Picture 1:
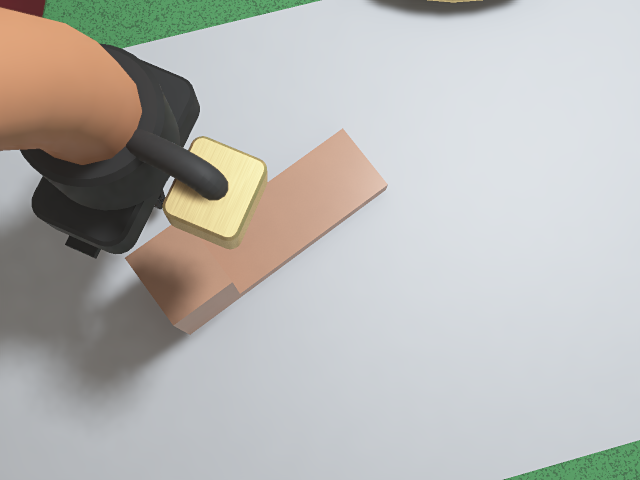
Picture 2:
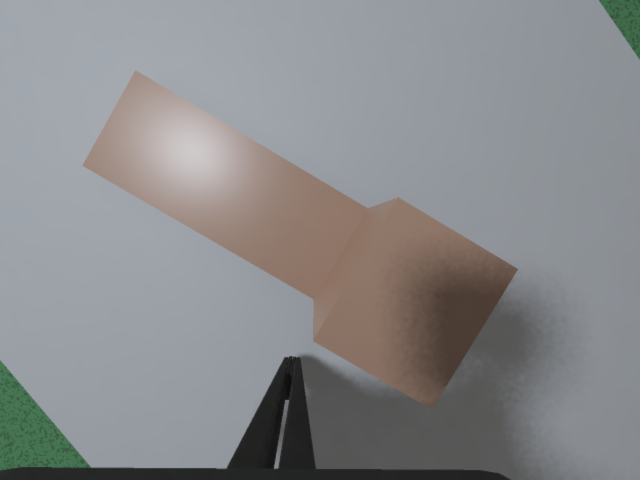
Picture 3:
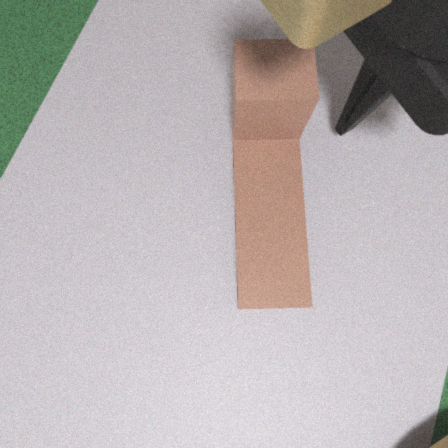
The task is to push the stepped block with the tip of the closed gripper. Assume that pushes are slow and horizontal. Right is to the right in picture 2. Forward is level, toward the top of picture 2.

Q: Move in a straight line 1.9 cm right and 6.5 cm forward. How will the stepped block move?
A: It slides, and turns counterclockwise by about 20° (seen from above).
